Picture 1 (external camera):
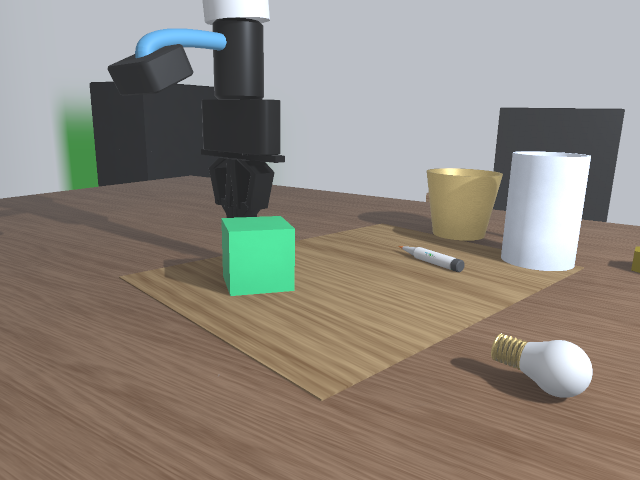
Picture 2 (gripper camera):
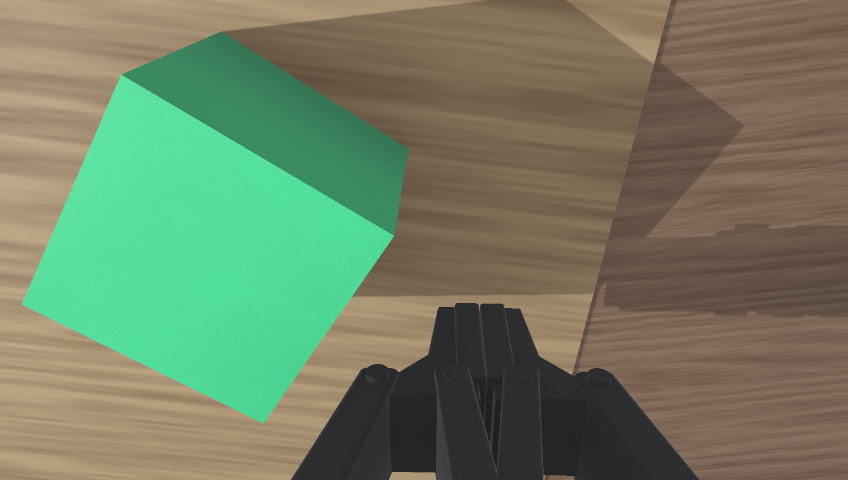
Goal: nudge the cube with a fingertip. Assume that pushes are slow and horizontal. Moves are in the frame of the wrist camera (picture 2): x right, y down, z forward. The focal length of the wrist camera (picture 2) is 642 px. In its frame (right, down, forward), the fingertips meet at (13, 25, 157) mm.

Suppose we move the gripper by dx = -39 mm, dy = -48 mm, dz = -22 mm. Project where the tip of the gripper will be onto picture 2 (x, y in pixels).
(299, 130)

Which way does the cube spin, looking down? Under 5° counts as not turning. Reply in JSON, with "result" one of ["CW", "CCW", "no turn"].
{"result": "CCW"}
